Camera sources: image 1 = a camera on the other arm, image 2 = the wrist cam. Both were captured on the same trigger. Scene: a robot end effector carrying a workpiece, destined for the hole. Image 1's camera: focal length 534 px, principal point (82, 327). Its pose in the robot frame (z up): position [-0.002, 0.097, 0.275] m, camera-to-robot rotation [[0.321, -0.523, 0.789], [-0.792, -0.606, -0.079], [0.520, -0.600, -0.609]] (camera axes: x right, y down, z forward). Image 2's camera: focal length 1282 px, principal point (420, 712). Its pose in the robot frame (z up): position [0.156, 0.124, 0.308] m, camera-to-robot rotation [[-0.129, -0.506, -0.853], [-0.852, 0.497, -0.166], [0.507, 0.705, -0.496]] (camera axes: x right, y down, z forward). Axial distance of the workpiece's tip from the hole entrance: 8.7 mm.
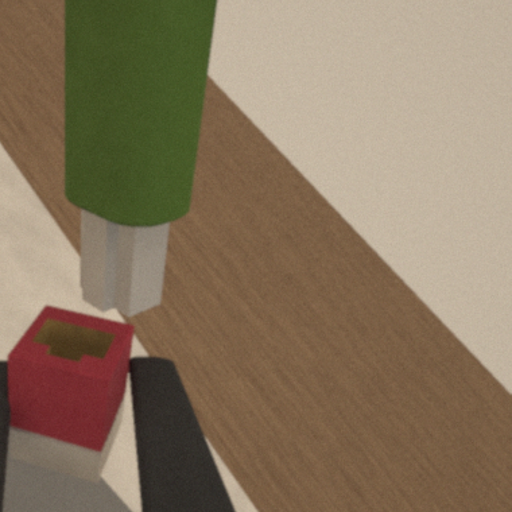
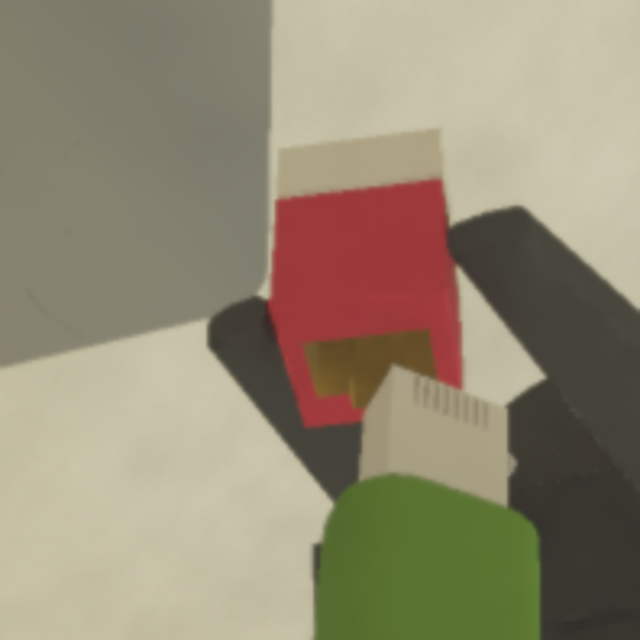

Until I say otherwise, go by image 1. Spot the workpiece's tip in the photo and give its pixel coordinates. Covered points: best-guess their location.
(119, 296)
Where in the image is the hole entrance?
(74, 337)
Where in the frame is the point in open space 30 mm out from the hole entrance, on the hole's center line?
(84, 157)
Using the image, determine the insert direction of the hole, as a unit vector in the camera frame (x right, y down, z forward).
[-0.06, 0.82, 0.57]
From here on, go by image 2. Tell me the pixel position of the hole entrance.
(371, 364)
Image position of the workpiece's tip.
(435, 408)
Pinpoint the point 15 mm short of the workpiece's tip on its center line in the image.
(431, 533)
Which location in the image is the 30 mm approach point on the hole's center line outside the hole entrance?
(370, 613)
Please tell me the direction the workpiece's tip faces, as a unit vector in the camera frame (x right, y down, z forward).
[0.03, -0.85, 0.53]
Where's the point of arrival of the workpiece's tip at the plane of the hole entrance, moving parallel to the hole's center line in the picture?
(433, 342)
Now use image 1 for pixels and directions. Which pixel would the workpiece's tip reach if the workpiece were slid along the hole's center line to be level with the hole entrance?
(114, 340)
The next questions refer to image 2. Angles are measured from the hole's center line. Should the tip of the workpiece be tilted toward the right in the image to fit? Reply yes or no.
no
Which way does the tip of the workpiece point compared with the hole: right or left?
Right
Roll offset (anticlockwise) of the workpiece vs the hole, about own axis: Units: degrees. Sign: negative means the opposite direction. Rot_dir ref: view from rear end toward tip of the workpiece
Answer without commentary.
-33
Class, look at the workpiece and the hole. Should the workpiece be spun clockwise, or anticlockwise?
anticlockwise
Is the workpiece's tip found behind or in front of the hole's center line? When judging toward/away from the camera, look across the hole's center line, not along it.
in front
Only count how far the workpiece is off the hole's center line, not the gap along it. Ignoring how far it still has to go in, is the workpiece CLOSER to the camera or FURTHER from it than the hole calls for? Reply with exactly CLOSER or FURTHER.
CLOSER
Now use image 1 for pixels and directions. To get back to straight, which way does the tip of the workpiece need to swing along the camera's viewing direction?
Away from the camera
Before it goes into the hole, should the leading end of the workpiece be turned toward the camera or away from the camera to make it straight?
away
